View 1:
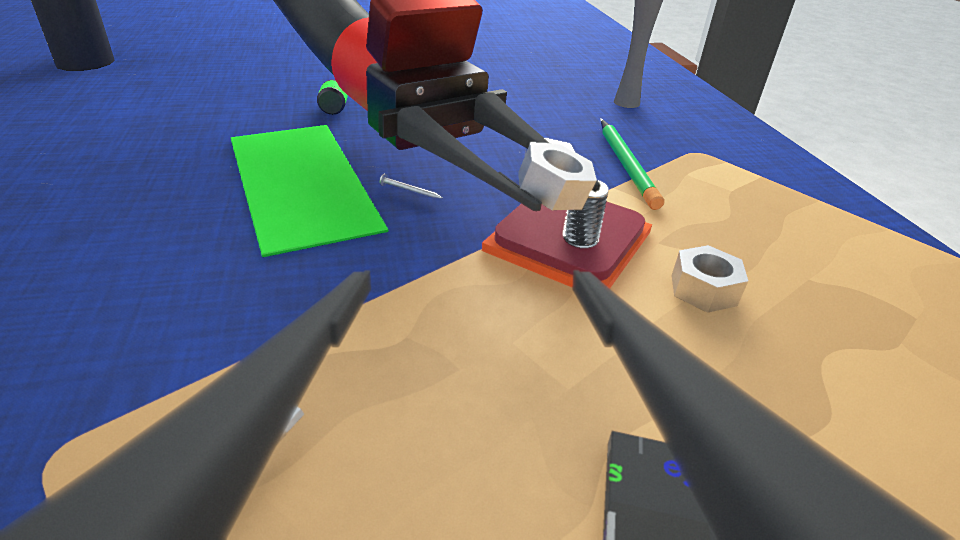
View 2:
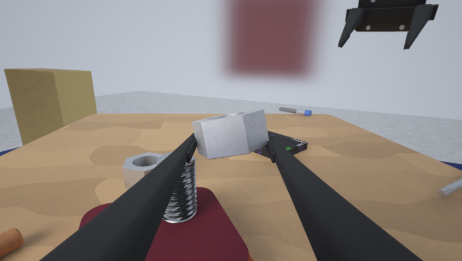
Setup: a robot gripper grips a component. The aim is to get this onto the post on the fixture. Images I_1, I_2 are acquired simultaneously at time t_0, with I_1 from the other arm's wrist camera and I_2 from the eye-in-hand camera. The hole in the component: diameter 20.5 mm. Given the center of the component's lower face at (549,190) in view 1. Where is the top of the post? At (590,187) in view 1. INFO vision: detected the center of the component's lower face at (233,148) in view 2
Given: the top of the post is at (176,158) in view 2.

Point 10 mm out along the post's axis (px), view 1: (593,169)
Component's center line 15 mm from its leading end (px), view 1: (561,164)
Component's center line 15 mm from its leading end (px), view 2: (227,119)
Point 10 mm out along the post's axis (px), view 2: (175,139)
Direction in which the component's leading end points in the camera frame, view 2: [0.18, 0.98, 0.12]
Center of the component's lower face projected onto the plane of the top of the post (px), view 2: (232,159)
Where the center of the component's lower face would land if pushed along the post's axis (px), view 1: (547,201)
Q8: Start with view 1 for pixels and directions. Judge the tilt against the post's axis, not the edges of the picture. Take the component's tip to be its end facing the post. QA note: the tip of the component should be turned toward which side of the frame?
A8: Right
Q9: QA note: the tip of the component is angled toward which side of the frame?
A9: Left
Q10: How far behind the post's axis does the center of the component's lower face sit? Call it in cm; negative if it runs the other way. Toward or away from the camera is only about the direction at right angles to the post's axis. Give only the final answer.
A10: -2.1
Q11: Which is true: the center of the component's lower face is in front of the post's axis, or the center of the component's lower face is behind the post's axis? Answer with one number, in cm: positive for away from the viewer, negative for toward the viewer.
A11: -2.1
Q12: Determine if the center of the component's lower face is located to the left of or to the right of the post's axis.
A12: Left
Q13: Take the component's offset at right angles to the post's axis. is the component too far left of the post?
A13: yes
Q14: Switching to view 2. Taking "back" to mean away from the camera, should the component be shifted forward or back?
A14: back
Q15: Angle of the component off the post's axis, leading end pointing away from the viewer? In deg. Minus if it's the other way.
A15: -11
